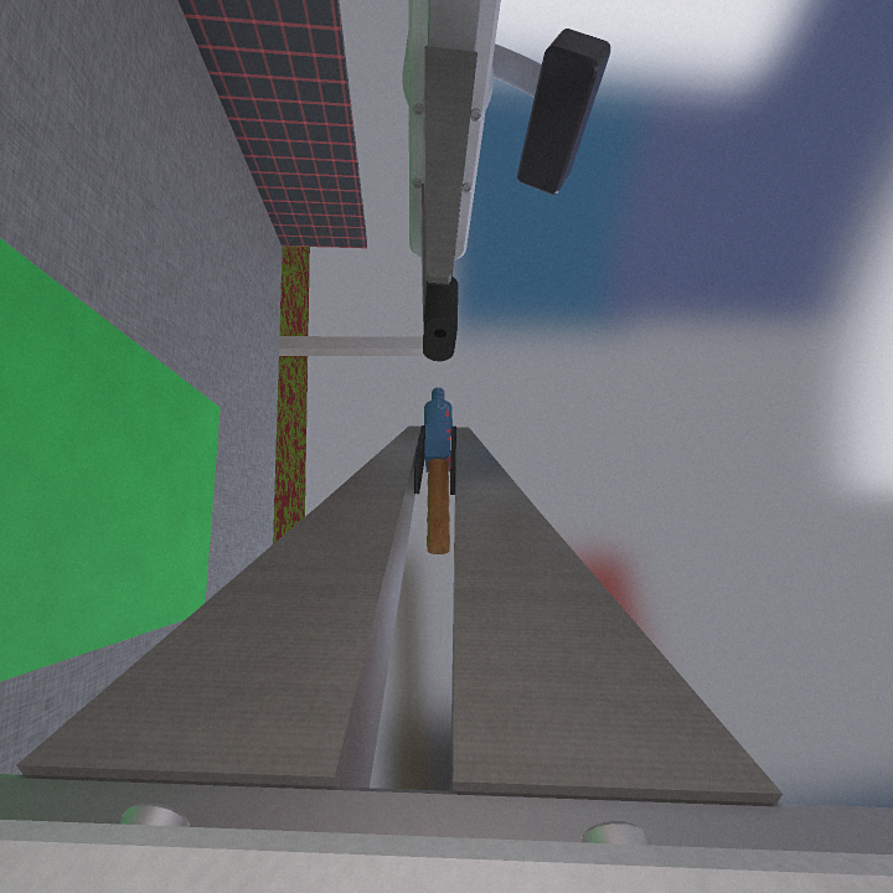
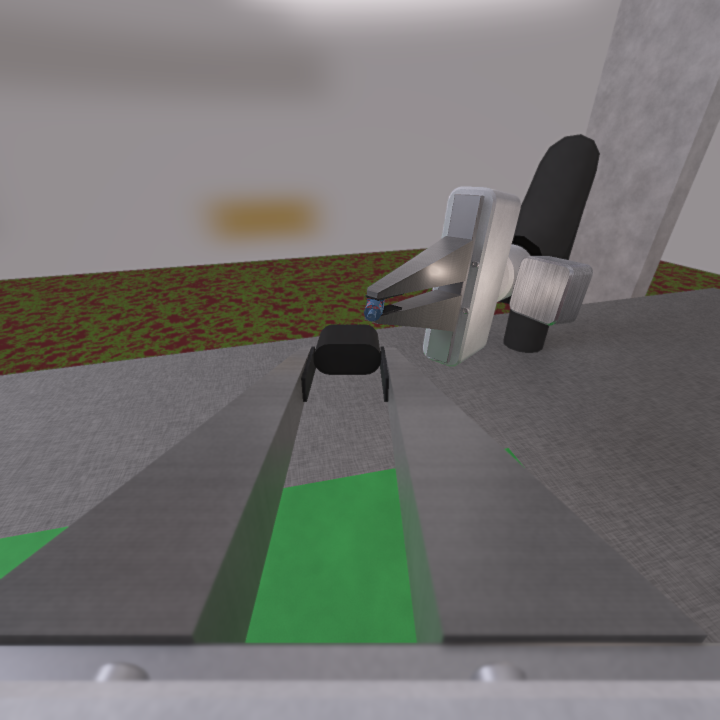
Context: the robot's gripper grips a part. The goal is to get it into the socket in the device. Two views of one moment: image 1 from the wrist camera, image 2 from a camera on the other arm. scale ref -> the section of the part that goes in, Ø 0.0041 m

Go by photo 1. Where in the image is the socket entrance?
x=440, y=333

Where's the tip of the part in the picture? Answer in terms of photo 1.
x=438, y=391

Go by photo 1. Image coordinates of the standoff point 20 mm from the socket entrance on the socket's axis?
x=438, y=379

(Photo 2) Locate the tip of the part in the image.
x=371, y=317

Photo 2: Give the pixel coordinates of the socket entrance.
x=360, y=338

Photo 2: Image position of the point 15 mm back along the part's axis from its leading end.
x=374, y=308

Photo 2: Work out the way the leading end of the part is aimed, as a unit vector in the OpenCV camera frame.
[-0.14, 0.44, -0.89]

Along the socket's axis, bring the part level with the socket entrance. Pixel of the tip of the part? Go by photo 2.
x=373, y=338

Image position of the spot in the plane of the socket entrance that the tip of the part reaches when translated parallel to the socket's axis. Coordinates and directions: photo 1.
x=441, y=323

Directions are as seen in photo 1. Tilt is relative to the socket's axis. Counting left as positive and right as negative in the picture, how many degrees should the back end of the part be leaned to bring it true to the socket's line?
2.0°

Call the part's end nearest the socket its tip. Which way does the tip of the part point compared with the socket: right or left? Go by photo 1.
Left

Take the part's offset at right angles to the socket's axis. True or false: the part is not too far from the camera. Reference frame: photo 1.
True

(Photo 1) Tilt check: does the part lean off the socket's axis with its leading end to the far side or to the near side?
Far side

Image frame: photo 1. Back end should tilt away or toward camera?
away
